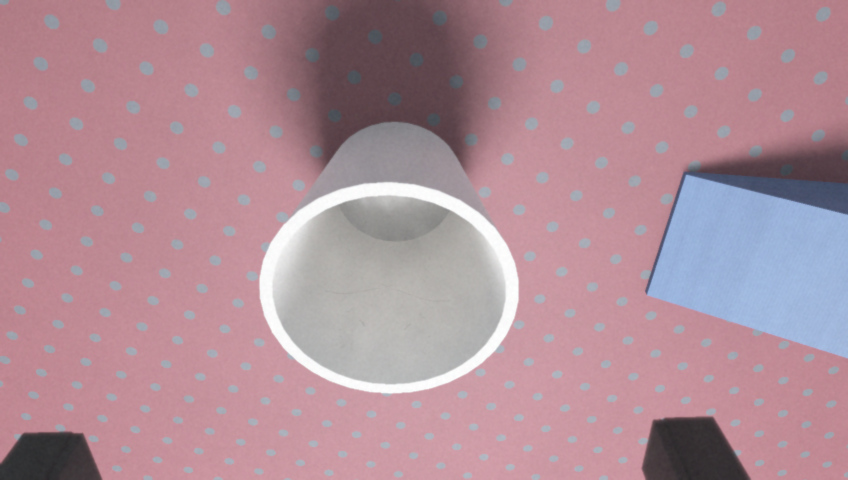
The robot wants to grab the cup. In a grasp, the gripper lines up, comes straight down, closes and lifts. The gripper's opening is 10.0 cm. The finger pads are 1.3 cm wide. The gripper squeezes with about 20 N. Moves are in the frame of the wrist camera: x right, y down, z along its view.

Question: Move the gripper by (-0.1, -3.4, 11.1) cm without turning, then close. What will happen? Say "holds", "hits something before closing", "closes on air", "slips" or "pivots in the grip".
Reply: holds
